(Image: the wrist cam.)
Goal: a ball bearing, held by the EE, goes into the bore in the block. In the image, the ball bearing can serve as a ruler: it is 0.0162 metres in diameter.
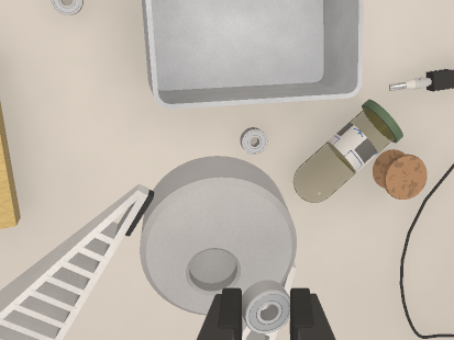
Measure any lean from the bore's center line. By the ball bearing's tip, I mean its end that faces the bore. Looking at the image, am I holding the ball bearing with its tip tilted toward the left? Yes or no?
Yes
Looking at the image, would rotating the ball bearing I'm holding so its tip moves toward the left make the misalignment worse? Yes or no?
Yes
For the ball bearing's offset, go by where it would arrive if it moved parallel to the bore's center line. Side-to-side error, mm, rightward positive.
14.8 mm
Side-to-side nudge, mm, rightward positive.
-14.8 mm
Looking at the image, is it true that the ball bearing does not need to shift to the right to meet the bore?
Yes
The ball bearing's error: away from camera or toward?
Away from the camera.
